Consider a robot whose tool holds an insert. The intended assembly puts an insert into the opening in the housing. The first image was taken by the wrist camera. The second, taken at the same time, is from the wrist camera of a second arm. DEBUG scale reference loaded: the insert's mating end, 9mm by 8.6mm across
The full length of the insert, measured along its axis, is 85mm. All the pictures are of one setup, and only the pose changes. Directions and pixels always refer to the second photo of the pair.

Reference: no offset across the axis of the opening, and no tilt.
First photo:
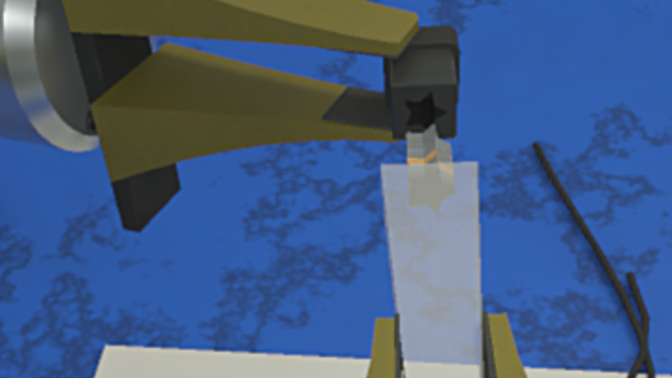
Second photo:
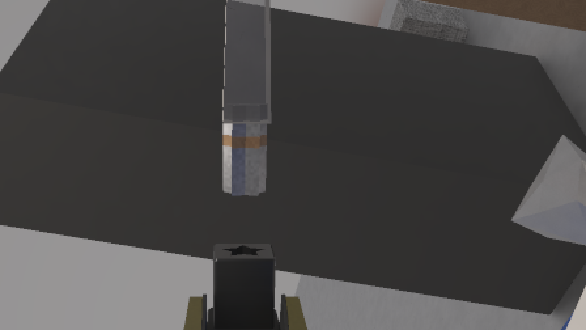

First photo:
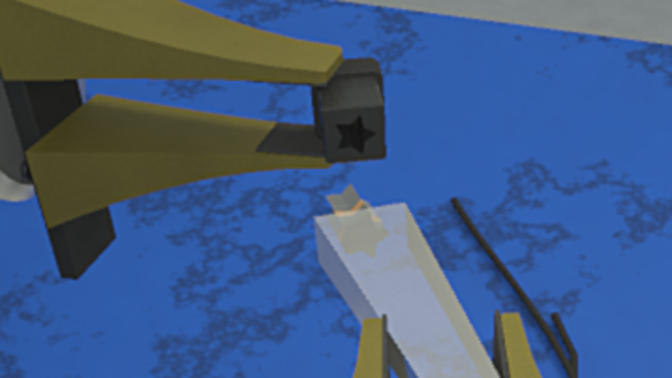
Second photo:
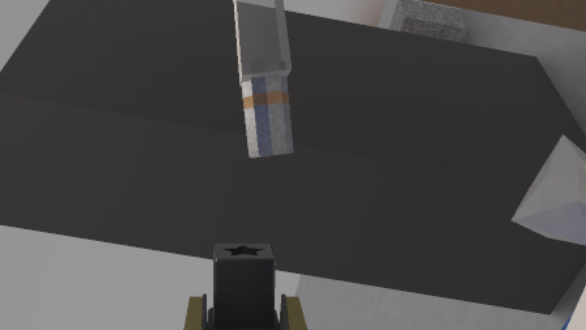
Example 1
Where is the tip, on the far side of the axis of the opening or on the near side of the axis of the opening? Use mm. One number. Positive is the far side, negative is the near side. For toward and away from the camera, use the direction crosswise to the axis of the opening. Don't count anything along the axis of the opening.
-3.8
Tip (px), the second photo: (271, 155)
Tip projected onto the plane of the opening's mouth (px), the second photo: (269, 255)

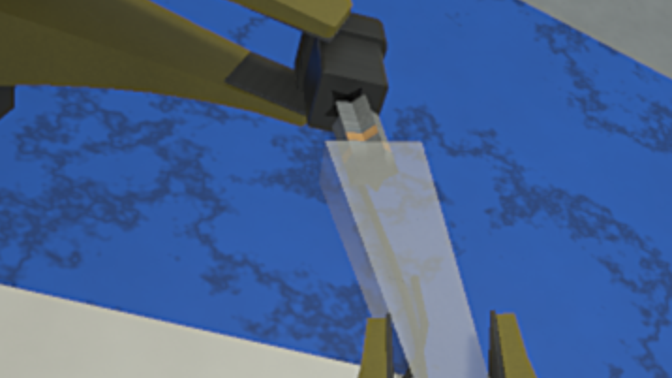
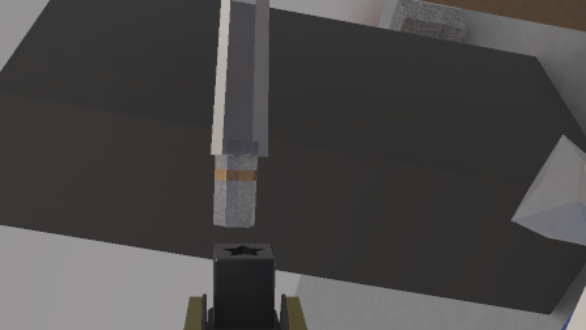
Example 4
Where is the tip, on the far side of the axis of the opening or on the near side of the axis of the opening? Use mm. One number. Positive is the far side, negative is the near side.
0.1
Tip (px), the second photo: (234, 225)
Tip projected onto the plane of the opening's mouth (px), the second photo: (234, 250)

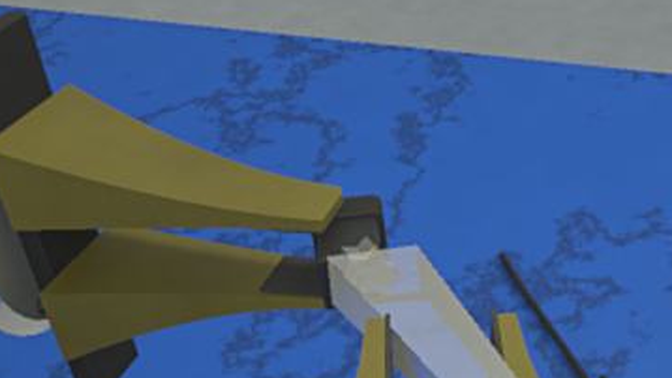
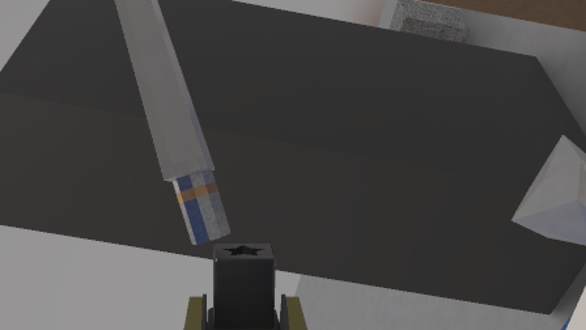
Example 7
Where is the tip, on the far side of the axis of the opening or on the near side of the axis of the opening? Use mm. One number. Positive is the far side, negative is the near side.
2.6
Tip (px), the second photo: (211, 240)
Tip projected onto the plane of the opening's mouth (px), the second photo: (211, 247)

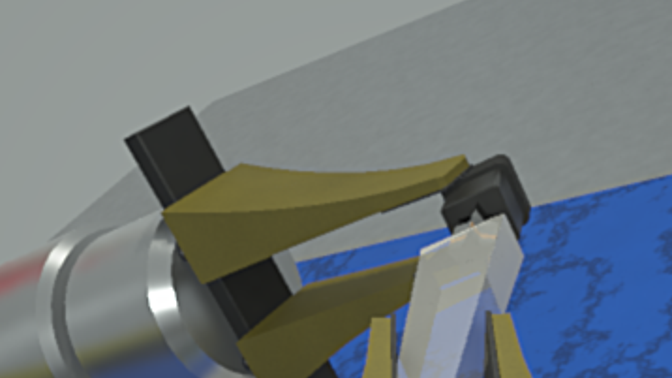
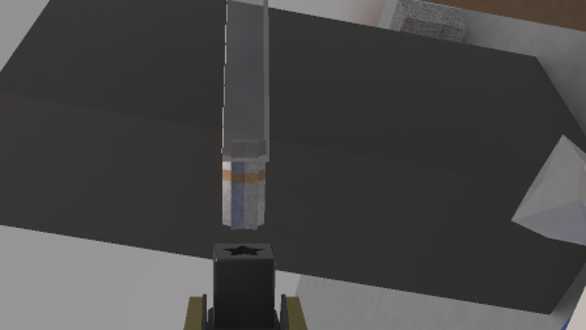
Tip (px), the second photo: (243, 225)
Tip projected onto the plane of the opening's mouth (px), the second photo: (243, 250)
